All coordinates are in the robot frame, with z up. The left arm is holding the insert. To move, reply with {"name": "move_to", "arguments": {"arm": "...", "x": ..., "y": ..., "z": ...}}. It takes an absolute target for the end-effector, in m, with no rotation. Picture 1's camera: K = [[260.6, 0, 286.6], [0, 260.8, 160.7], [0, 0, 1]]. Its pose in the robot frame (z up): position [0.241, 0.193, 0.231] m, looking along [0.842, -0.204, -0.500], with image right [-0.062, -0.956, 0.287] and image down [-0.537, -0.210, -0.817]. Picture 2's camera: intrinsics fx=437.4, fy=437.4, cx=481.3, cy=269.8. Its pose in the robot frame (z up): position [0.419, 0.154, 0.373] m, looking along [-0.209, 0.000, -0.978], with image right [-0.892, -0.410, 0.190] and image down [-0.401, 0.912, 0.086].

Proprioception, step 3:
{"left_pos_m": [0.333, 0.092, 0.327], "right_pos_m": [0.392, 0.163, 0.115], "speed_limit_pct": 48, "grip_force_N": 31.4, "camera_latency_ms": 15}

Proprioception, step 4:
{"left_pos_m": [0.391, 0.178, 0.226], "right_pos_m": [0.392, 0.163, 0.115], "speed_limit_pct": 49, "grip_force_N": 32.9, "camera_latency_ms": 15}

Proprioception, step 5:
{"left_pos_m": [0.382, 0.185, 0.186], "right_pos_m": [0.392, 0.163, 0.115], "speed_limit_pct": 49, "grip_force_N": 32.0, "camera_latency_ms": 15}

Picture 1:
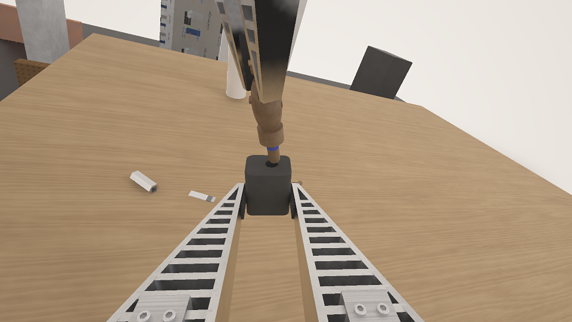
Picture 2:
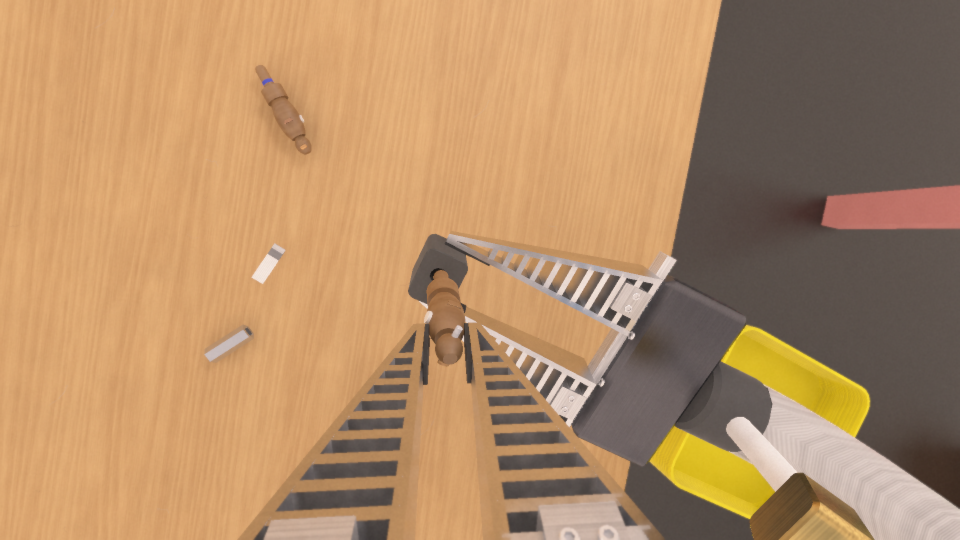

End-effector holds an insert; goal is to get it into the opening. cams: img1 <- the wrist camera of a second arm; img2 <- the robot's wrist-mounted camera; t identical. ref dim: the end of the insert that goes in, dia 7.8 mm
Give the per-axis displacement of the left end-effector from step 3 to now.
[0.049, 0.093, -0.141]
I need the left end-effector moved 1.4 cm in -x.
{"name": "move_to", "arguments": {"arm": "left", "x": 0.368, "y": 0.185, "z": 0.186}}
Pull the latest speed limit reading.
49%
